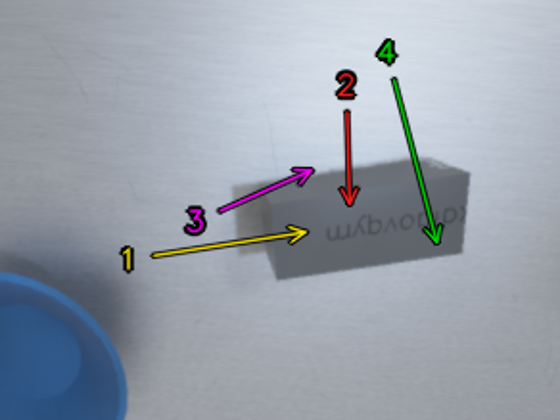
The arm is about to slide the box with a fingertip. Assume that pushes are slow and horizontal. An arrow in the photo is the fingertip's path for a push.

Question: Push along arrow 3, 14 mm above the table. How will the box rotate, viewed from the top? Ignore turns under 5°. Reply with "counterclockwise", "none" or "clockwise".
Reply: clockwise

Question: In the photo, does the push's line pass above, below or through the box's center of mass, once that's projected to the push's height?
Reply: Above it

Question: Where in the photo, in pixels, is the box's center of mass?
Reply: (354, 216)
